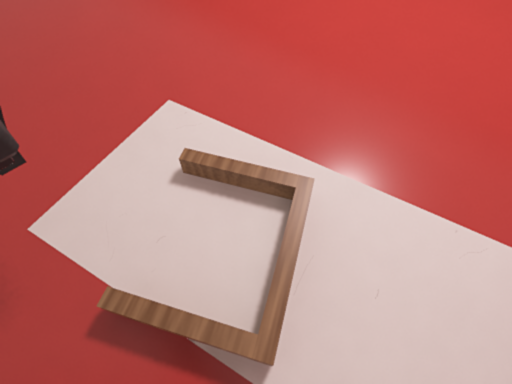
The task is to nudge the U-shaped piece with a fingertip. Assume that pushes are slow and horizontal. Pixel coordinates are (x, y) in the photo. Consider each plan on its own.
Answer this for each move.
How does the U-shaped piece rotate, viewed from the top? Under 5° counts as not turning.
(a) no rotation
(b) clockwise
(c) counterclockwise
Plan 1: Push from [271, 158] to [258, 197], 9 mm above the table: a
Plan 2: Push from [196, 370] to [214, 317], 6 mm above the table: a
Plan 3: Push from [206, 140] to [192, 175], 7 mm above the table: c
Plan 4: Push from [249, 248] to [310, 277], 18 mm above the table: a
